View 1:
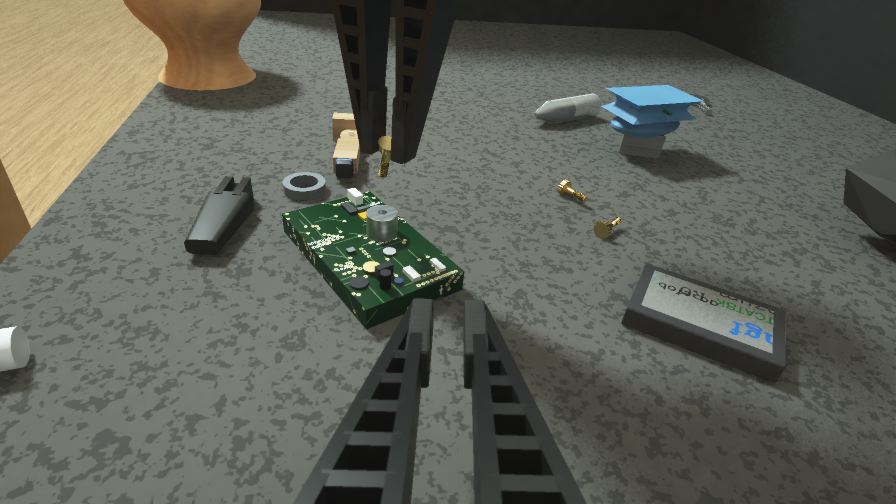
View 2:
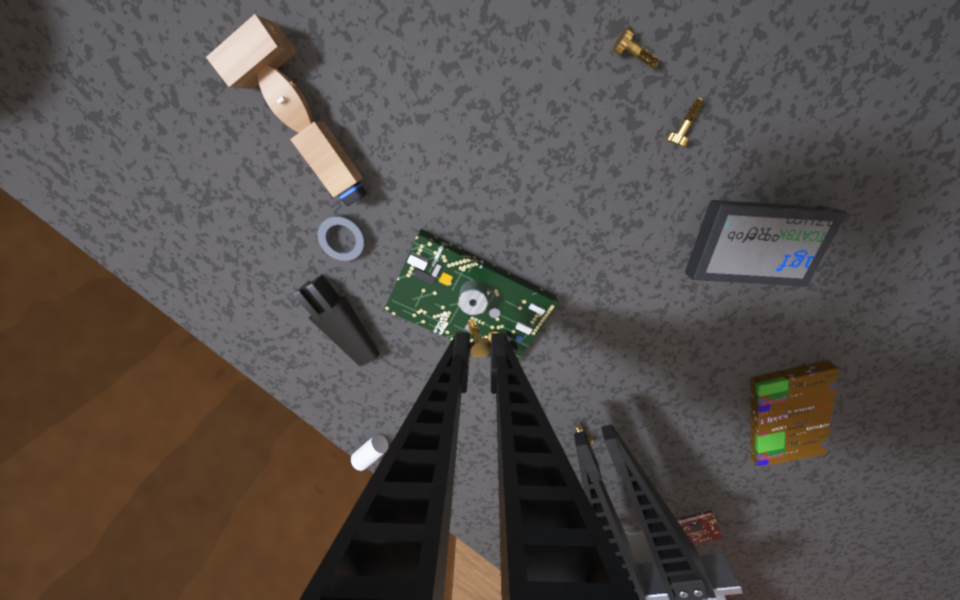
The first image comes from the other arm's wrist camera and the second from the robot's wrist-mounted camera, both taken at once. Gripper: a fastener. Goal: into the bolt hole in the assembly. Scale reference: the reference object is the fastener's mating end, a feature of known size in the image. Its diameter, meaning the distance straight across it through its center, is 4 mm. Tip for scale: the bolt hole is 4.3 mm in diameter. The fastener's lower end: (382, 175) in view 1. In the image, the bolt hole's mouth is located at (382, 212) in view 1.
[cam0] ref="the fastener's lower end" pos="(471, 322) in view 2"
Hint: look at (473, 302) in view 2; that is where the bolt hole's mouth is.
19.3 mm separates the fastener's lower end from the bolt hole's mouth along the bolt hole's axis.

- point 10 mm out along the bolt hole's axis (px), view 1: (382, 193)
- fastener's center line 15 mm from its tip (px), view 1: (387, 149)
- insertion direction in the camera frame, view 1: [-0.08, 0.82, 0.57]
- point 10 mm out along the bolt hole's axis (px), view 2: (472, 312)
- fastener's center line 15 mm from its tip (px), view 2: (479, 344)
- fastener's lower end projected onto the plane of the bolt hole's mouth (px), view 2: (473, 302)
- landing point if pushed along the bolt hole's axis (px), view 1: (382, 212)

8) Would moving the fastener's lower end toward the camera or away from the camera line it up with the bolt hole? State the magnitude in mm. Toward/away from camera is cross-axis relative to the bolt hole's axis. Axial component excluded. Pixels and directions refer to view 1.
0.0 mm

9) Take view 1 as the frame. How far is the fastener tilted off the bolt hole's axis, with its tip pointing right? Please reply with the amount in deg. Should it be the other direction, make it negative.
-8

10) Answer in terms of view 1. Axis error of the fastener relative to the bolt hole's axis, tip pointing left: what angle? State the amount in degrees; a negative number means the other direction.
8

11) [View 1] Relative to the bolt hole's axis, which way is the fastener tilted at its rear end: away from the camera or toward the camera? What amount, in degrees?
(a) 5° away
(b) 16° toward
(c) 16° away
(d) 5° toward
b

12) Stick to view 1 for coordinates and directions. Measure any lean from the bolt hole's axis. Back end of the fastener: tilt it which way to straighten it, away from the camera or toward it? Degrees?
Away from the camera, 16°

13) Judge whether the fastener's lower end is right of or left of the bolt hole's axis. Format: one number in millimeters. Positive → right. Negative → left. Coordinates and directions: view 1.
0.0
